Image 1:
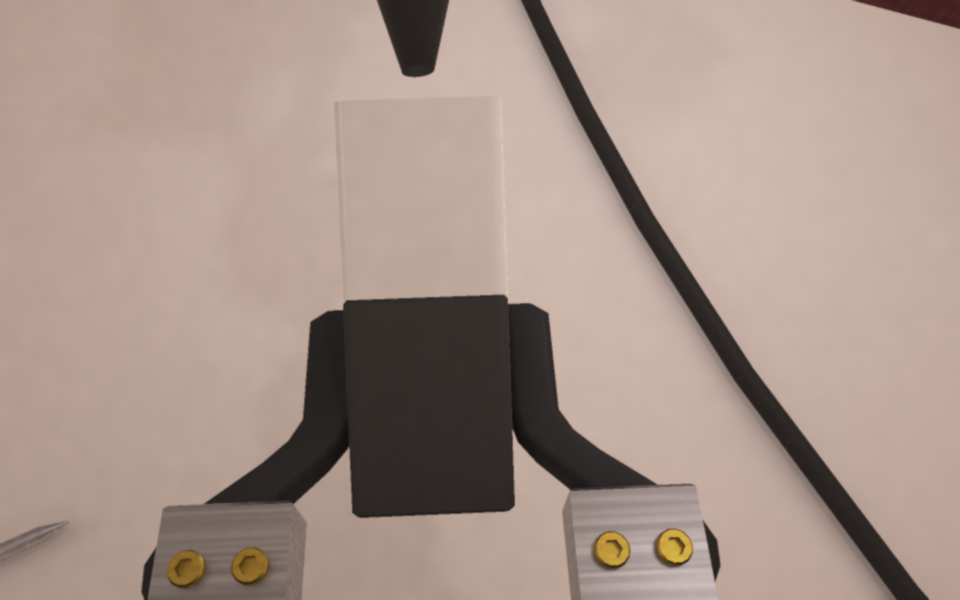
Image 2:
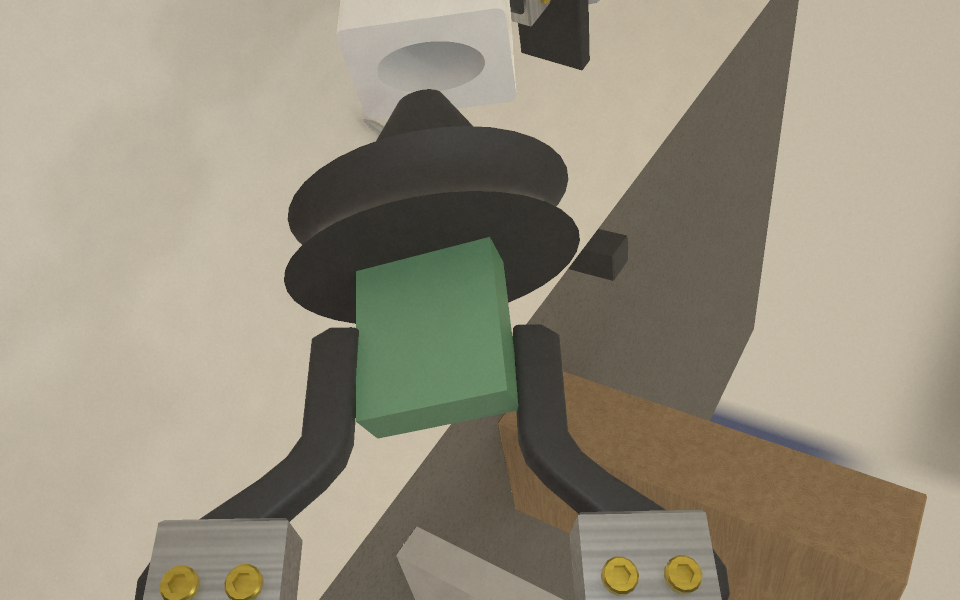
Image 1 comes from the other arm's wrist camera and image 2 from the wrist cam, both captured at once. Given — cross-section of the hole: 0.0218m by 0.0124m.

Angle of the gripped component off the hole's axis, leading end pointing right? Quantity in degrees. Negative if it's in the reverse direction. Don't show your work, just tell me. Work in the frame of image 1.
1

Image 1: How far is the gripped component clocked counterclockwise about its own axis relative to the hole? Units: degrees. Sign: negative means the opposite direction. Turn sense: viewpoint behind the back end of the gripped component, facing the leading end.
9

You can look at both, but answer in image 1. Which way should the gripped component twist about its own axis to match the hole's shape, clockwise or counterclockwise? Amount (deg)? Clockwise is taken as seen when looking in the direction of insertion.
Clockwise, 9°

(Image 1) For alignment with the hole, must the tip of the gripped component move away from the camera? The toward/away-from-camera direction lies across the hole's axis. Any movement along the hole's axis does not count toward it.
No

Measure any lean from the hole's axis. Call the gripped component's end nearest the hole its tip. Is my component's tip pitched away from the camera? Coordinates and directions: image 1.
Yes.

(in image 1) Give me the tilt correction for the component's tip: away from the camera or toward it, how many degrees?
Toward the camera, 3°

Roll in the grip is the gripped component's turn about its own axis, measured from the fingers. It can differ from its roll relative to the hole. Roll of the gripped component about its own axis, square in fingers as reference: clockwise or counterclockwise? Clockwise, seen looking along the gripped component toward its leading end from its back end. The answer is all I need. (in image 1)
Counterclockwise
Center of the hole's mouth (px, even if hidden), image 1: (422, 122)
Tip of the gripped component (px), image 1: (418, 71)
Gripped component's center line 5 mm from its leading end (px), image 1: (416, 38)
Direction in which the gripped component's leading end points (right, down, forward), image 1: [0.05, 0.99, 0.11]
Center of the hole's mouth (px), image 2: (430, 67)
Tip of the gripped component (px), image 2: (420, 100)
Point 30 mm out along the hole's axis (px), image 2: (428, 183)
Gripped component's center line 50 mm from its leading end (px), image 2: (433, 324)
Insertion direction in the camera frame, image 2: [-0.02, -0.85, 0.53]
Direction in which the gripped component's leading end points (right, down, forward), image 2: [-0.08, -0.85, 0.51]
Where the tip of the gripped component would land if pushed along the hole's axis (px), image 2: (420, 70)
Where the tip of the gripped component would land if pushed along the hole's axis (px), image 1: (420, 124)
